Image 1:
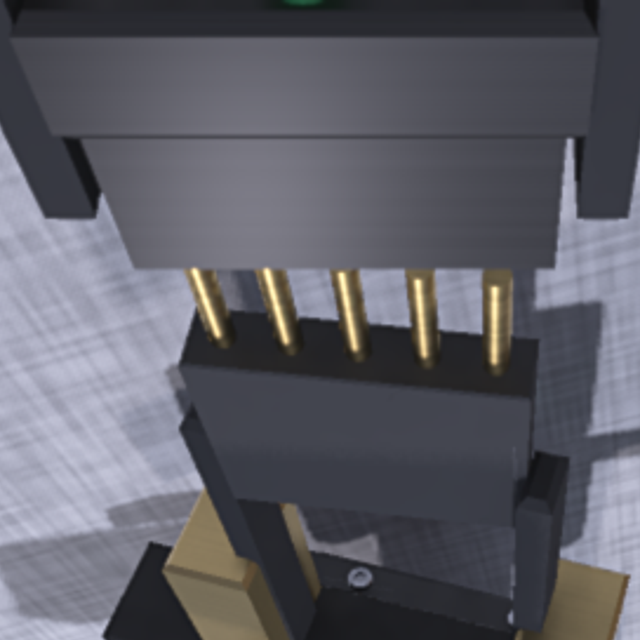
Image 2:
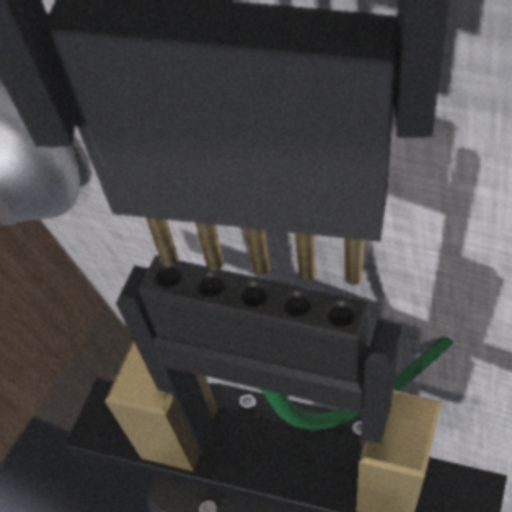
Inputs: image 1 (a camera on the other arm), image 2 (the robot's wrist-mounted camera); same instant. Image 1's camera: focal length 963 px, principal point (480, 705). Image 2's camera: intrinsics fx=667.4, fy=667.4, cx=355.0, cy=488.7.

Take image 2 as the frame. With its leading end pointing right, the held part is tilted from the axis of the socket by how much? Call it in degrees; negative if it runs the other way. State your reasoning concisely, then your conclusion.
Leading end at (261, 268)
30 mm back along its center line: (234, 104)
If it were straight, that would be at (235, 108)
The difference has a component of 0.1 px right
At about 7.71 px/mm, that's 0.1 / 7.71 = 0.0 mm
Its tail end leans asin(0.0 / 30) = 0° that way
Answer: 0
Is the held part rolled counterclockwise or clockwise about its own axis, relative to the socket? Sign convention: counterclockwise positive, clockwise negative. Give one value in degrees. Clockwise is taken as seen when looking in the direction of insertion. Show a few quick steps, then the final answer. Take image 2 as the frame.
Across its leading end, its midline runs from (160, 257) to (362, 278)
Matched to the socket, that would run from (164, 247) to (359, 289)
So it's rolled about 7° counterclockwise
Answer: 7
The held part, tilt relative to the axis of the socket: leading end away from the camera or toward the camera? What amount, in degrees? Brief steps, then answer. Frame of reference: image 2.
If it were straight, the held part would be seen about 41° from end-on
It's seen about 43° from end-on
Its tail end leans 43 - 41 = 2° away from the camera, so its leading end points toward the camera
Answer: Toward, 2 deg
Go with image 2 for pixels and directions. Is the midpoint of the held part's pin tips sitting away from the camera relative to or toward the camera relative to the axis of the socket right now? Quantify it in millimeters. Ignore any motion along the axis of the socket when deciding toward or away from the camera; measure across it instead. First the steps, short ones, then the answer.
Image 2: leading end at (261, 268), socket at (253, 294)
Image 1: leading end at (342, 261), socket at (347, 240)
Let g be the gap along the axis, d the offset away from image 2's camera, and s the offset to the right in image 2
s ≈ 2.0 mm
In image 2 it looks 4.1 mm out along the axis: 0.64 g + 0.77 d - 0.01 s = 4.1
In image 1 it looks 1.8 mm out along the axis: 0.75 g - 0.54 d - 0.37 s = 1.8
Solving: g = 4.5 mm, d = 1.6 mm
Answer: Away, 1.6 mm
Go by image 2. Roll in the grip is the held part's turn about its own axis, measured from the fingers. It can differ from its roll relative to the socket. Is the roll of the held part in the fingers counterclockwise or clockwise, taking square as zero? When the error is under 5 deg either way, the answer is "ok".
Clockwise
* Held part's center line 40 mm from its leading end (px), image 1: (383, 486)
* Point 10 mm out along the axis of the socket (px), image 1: (359, 318)
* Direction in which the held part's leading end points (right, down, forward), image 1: [-0.01, -0.37, -0.93]
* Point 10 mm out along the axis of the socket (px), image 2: (246, 254)
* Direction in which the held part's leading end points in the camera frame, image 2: [-0.02, 0.41, 0.91]
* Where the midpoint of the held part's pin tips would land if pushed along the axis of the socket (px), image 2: (263, 285)
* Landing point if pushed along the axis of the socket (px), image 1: (336, 223)
